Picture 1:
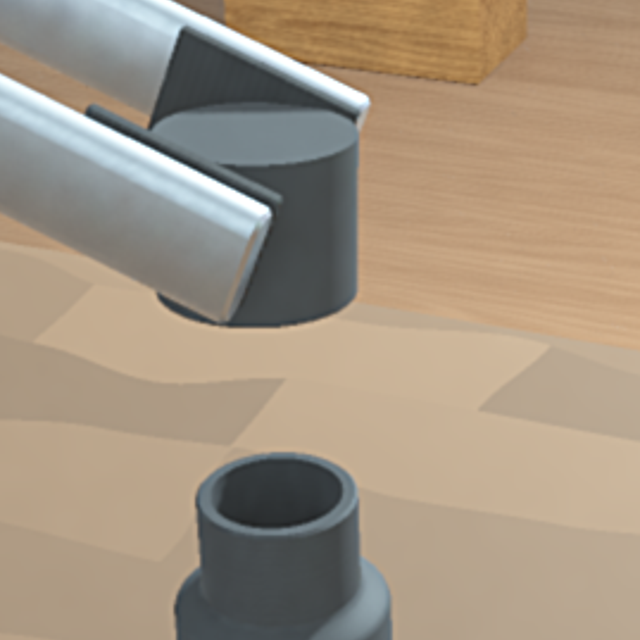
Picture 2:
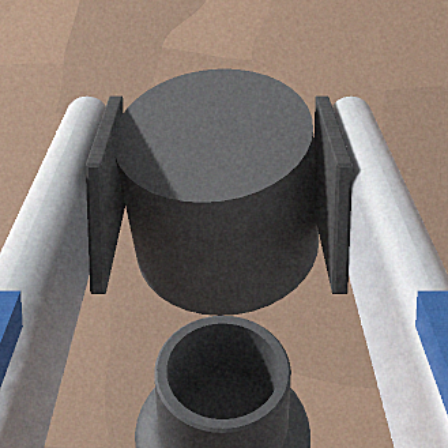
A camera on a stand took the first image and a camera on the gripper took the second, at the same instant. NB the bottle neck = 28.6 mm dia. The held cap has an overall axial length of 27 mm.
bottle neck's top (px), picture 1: (276, 492)
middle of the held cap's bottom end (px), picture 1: (257, 290)
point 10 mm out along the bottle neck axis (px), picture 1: (273, 443)
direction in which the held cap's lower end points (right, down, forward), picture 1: [-0.01, 0.93, 0.38]
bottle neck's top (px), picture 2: (222, 369)
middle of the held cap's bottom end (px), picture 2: (227, 242)
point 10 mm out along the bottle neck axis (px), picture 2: (222, 339)
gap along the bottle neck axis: 39.8 mm
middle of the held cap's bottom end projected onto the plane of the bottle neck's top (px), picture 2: (227, 373)
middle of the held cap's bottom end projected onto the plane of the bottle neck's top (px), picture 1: (268, 494)
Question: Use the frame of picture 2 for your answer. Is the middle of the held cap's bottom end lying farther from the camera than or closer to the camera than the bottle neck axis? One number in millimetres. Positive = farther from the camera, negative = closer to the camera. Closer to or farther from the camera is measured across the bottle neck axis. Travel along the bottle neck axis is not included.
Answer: -1.1
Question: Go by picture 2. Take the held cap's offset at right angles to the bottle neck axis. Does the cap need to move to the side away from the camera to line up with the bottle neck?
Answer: Yes
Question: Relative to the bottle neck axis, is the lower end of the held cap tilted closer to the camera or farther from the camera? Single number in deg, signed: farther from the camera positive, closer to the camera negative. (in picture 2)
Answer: 0
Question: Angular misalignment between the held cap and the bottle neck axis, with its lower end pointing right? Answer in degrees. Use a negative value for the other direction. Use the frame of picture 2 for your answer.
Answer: 5
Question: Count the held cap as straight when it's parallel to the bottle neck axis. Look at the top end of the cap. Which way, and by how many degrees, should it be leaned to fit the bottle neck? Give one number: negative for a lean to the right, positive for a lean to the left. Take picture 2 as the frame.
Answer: -5°
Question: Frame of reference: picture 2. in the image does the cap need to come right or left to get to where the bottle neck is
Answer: left
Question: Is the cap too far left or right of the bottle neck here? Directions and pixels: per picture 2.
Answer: right
